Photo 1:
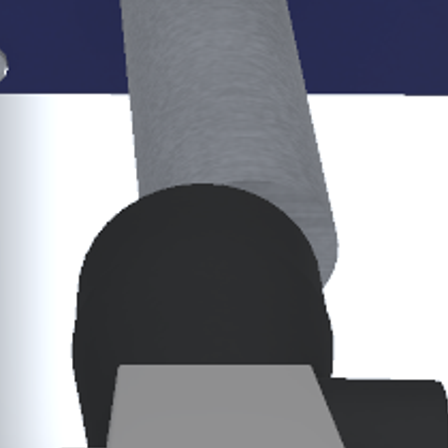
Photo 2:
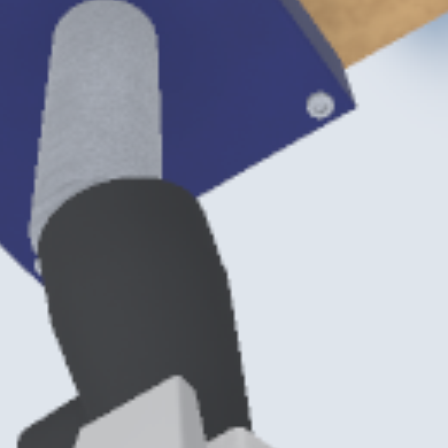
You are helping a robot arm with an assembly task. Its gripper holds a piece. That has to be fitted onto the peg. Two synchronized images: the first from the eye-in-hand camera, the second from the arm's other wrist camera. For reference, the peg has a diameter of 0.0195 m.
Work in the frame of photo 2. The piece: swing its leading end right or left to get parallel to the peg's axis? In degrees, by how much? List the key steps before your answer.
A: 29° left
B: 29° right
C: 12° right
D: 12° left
Leading end at (122, 239)
20 mm back along its center line: (153, 350)
If it were straight, that would be at (121, 336)
The difference has a component of 32.5 px right
At about 7.94 px/mm, that's 32.5 / 7.94 = 4.1 mm
Its back end leans asin(4.1 / 20) = 12° that way, so its leading end points left
=> C

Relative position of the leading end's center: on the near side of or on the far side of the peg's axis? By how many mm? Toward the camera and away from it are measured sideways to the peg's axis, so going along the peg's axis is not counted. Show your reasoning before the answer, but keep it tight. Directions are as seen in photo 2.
Photo 2: leading end at (122, 239), peg at (97, 233)
Photo 1: leading end at (198, 294), peg at (241, 257)
Let g be the gap along the axis, d the offset away from photo 2's camera, and s the offset to the right in photo 2
s ≈ 3.6 mm
In photo 2 it looks 0.7 mm out along the axis: 0.6 g + 0.8 d - 0.02 s = 0.7
In photo 1 it looks 2.8 mm out along the axis: 0.65 g - 0.48 d - 0.59 s = 2.8
Solving: g = 5.3 mm, d = -3.0 mm
=> Near side, 3.0 mm

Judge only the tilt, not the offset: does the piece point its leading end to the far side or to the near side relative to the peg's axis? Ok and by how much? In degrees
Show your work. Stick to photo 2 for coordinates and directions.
Leading end at (122, 239)
20 mm back along its center line: (153, 350)
If it were straight, that would be at (121, 336)
The difference has a component of 16.1 px to the far side
At about 5.84 px/mm, that's 16.1 / 5.84 = 2.8 mm
Its back end leans asin(2.8 / 20) = 8° that way, so its leading end points to the near side
=> Near side, 8°

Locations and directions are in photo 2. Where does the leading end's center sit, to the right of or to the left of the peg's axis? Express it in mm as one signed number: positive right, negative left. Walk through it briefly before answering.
Leading end at (122, 239), peg at (97, 233)
Gap along the axis ≈ 5.4 mm
Pushed straight on, it lands at (123, 216)
Its miss has a component of 25.5 px right
Scale that way ≈ 7.01 px/mm
Offset = 25.5 / 7.01 = 3.6 mm
=> 3.6
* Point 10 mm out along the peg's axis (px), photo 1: (251, 325)
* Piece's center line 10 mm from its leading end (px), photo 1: (201, 344)
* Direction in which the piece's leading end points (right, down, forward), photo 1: [0.04, -0.55, 0.84]
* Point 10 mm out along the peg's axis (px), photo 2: (95, 276)
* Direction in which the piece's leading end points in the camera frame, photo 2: [-0.18, -0.81, 0.55]
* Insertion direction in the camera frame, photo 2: [0.02, -0.74, 0.67]
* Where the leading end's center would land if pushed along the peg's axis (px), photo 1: (194, 258)

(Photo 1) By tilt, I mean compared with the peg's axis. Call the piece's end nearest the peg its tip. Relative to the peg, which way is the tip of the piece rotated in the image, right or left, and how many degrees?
Right, 2 degrees

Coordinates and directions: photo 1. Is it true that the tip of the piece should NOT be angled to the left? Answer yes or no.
no
